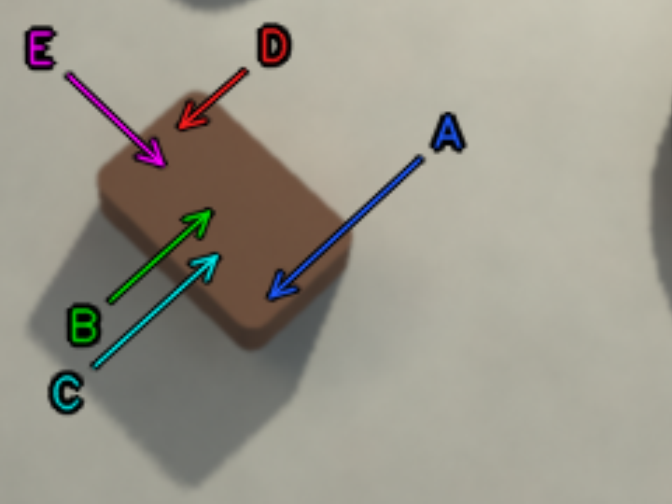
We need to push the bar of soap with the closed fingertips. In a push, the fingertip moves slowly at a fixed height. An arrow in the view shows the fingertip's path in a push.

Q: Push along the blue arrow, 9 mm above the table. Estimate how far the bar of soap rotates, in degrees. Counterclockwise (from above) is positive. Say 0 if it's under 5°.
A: -34
